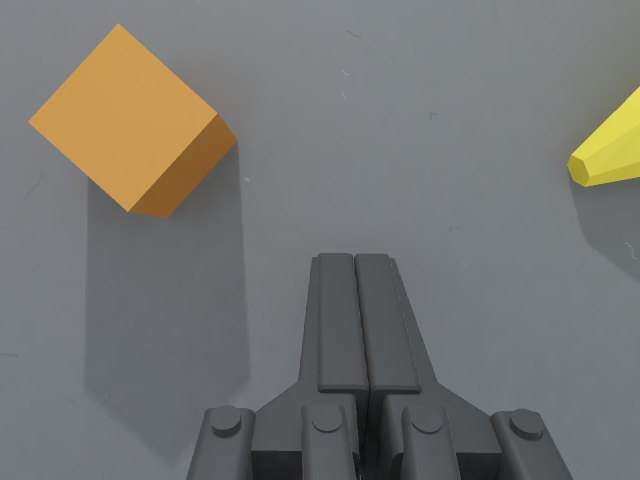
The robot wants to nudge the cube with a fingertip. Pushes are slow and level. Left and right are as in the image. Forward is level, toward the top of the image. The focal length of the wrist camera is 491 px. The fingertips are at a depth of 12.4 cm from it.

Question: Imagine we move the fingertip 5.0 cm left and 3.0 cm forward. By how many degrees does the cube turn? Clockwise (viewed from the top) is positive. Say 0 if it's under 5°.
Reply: 29
